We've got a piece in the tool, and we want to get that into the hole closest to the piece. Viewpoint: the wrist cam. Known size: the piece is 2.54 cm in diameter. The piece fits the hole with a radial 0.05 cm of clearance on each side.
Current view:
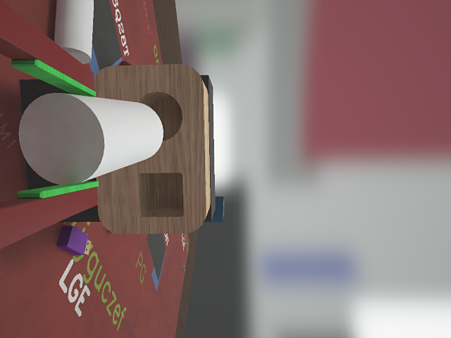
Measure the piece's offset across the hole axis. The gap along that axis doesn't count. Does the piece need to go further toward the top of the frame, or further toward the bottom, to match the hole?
Further toward the top
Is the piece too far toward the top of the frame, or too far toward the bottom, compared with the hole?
Too far toward the bottom
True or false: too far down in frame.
True
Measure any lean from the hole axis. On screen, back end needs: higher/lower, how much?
Higher, 6°
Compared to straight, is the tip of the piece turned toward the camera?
Yes
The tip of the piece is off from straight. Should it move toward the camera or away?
away
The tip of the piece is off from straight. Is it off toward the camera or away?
toward
